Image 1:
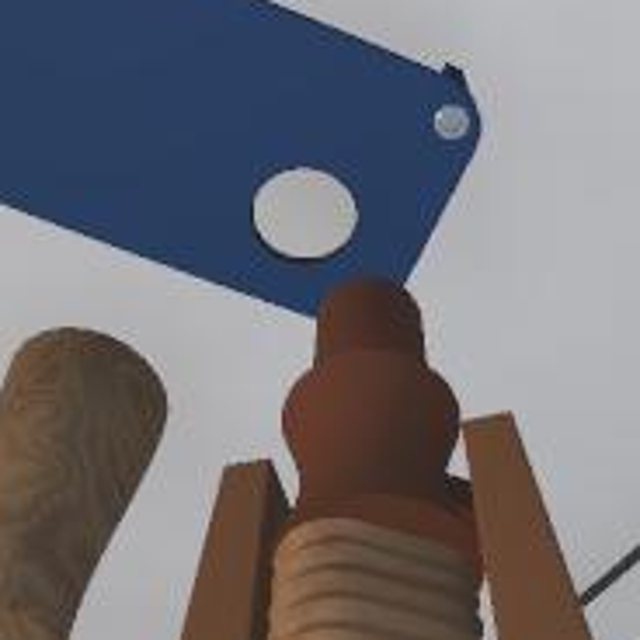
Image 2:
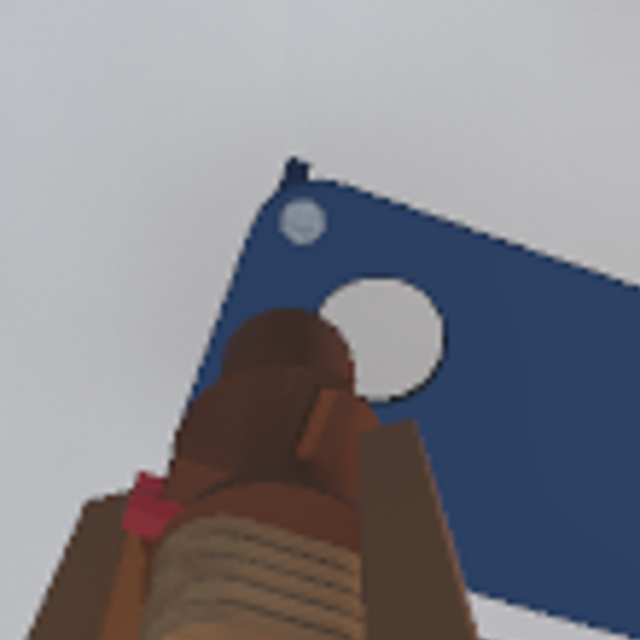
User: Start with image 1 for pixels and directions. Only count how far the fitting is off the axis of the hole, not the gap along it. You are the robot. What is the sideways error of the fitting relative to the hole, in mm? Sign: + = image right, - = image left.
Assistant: +9.7 mm
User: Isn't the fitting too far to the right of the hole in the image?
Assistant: Yes
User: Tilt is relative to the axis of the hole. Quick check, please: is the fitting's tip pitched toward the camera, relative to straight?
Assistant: No
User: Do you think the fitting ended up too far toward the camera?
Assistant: No
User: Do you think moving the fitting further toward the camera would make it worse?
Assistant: No
